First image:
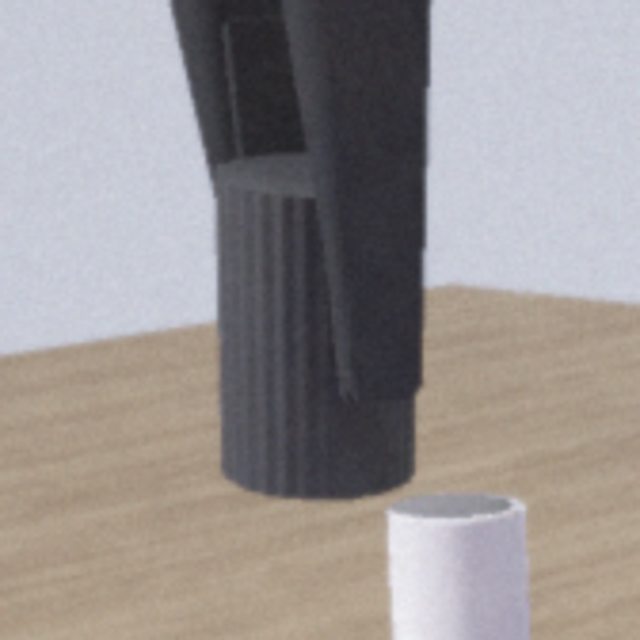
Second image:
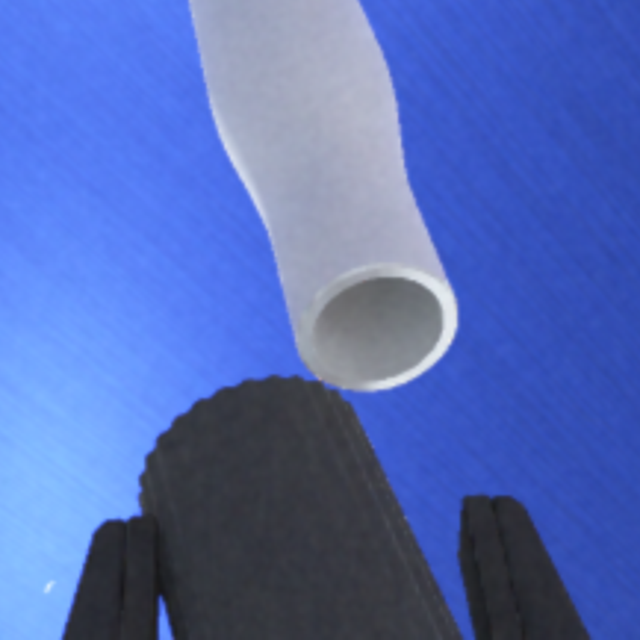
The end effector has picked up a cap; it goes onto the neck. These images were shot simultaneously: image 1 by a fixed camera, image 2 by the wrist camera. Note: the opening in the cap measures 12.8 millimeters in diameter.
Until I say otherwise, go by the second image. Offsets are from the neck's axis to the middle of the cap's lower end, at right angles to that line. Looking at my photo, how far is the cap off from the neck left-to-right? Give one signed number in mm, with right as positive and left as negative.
-11.2 mm
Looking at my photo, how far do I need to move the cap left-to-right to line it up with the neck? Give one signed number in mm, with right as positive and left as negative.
+11.2 mm
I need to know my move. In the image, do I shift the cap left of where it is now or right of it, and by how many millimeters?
Right of it, 11.2 mm
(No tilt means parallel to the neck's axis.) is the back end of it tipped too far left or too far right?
right
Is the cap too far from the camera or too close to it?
Too far from the camera, by 7.3 mm.
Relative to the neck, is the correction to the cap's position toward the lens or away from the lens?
Toward the lens
